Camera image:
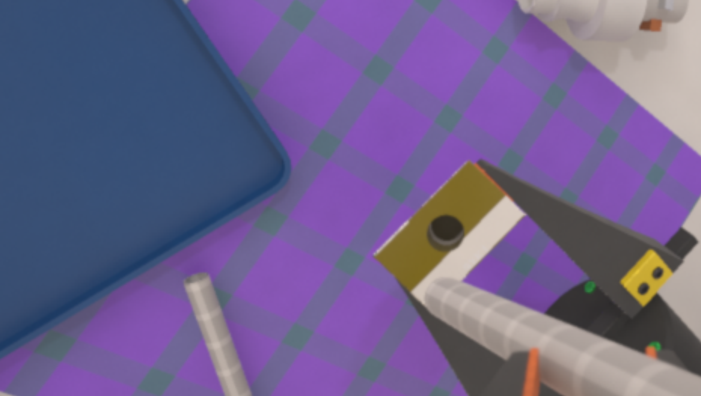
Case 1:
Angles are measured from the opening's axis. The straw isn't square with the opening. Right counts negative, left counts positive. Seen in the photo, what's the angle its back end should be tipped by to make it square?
16°
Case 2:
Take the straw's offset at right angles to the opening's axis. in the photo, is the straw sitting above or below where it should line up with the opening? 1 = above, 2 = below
2
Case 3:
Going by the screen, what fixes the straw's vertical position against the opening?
Bring it higher
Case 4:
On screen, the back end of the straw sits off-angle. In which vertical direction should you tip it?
Down
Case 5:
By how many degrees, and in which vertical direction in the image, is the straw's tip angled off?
2° down
